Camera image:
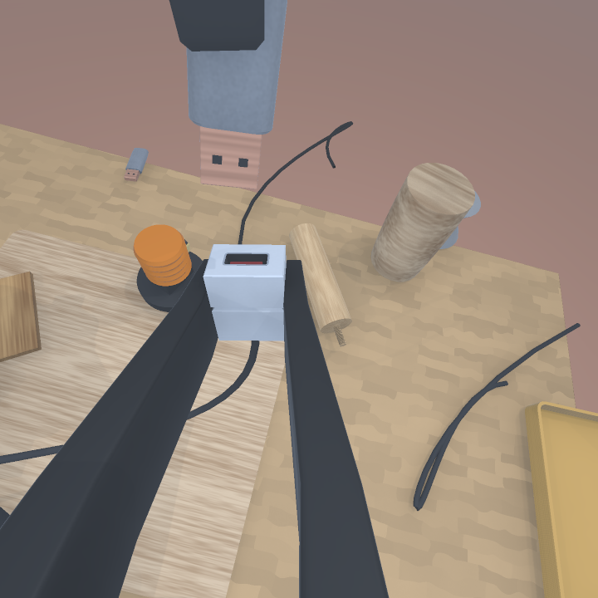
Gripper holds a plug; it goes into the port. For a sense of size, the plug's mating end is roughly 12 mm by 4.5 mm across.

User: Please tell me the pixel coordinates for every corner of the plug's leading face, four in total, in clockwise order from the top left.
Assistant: (201, 175), (255, 181), (256, 190), (200, 184)
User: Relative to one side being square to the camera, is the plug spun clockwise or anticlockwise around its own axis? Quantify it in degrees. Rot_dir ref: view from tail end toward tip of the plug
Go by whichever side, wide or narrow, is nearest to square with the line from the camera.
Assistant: anticlockwise, 1.0°
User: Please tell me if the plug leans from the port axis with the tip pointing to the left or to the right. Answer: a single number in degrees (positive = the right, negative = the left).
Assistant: -10.0
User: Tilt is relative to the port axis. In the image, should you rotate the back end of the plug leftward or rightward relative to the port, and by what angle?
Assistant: Leftward, 10.0°
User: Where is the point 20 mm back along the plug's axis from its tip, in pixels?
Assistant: (233, 79)
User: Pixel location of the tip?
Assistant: (229, 182)
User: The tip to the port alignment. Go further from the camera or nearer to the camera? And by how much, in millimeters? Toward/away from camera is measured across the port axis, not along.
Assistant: further, 9 mm
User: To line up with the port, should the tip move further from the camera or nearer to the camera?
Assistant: further
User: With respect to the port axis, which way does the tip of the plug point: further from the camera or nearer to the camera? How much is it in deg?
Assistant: nearer, 0.6°
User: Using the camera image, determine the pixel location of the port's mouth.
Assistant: (246, 259)
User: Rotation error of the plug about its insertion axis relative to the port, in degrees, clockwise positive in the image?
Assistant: -8.6
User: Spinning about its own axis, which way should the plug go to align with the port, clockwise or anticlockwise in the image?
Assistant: It should go clockwise.
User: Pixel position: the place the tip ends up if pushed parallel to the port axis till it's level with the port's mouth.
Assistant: (243, 279)
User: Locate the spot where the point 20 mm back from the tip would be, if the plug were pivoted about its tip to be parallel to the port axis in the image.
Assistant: (214, 78)
